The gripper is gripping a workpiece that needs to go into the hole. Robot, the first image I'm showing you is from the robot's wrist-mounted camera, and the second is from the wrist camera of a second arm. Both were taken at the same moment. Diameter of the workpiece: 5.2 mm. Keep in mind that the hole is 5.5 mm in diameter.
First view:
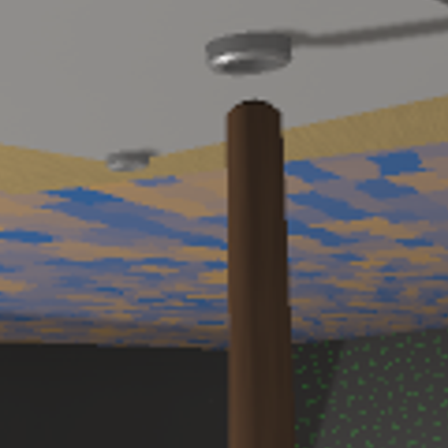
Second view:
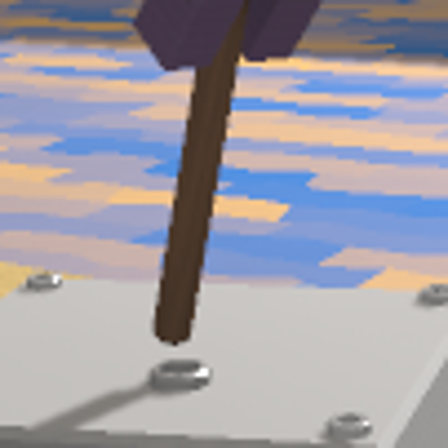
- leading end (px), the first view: (253,108)
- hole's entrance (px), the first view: (250,66)
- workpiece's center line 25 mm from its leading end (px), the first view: (261,396)
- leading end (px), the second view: (170,338)
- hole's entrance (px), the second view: (179,367)
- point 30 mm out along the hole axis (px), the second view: (164,144)
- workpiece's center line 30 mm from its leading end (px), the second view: (206,127)
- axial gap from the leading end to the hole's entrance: 3.6 mm
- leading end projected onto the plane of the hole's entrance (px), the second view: (172,364)
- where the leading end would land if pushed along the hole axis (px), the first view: (250,69)
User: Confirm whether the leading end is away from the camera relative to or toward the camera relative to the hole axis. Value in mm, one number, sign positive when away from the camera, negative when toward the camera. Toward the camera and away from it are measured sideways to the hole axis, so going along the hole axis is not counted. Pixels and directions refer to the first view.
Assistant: 1.4
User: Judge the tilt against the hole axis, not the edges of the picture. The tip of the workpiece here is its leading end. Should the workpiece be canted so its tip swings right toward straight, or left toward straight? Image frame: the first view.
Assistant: Left
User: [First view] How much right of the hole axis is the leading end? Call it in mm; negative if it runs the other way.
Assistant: 0.0
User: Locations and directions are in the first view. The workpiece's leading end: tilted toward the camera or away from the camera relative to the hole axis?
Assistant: away
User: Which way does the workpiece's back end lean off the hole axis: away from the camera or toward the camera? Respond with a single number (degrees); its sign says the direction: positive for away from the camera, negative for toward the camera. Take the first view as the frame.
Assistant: -14
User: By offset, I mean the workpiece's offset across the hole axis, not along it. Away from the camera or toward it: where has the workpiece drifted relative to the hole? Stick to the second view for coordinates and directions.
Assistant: Away from it
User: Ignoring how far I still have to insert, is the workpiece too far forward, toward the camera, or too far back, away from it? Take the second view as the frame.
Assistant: It's too far back.
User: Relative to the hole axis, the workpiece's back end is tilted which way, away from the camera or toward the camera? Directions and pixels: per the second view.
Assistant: toward
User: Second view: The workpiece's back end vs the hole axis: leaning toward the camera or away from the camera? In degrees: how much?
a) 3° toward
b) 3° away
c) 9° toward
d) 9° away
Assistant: c
